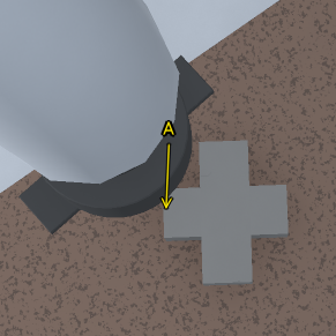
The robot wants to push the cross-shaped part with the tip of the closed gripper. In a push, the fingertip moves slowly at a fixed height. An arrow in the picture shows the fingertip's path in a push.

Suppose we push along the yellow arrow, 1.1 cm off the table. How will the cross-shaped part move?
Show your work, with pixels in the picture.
The push goes from (168, 144) to (166, 207).
In the picture, it goes mostly down.
The center of mass is at (225, 213).
The push's line passes left of the center of mass.
Pushing down, left of the center of mass, turns it counterclockwise.
Answer: It slides, and turns counterclockwise by about 15° (seen from above).
